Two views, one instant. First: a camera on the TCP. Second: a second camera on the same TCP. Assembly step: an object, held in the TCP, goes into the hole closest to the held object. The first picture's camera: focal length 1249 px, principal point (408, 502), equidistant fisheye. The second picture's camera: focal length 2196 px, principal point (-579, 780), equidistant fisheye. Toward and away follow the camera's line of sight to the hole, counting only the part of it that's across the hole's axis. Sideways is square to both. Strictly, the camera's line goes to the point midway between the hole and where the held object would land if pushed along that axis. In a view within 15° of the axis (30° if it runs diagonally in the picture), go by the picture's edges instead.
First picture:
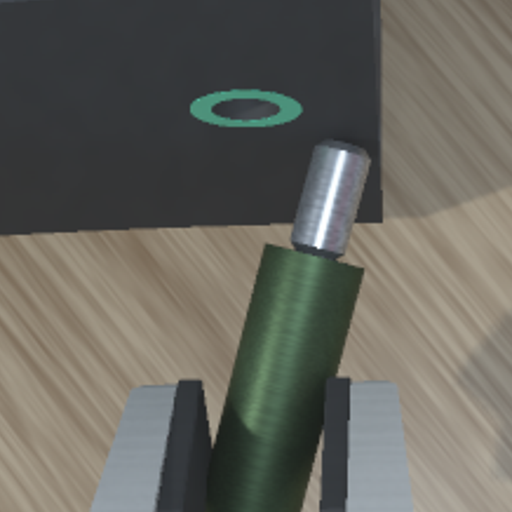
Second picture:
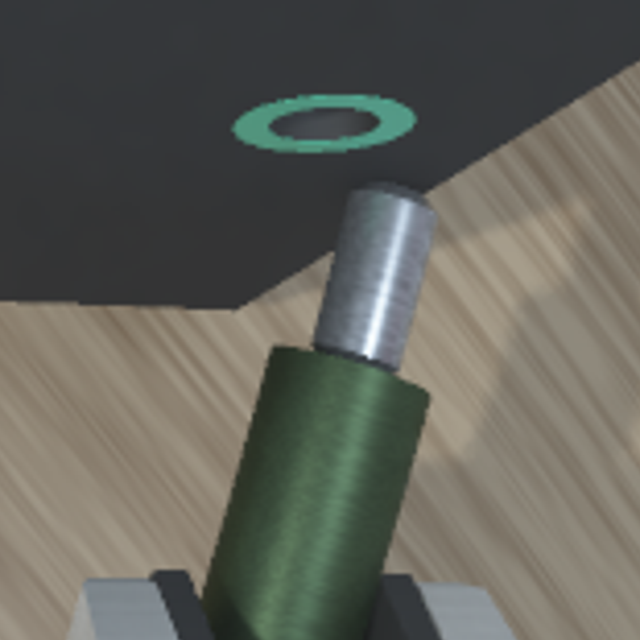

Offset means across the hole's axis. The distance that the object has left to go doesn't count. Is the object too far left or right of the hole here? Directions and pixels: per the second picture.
right

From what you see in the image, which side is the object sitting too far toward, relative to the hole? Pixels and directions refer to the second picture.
The right

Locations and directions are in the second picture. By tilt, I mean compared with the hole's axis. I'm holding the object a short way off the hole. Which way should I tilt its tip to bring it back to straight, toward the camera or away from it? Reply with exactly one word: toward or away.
away

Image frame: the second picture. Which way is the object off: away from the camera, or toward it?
away

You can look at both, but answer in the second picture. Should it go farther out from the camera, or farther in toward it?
Farther in toward the camera, 11.5 mm.

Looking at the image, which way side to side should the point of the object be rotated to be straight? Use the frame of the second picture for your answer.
Left

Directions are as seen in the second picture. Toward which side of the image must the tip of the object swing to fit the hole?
Left
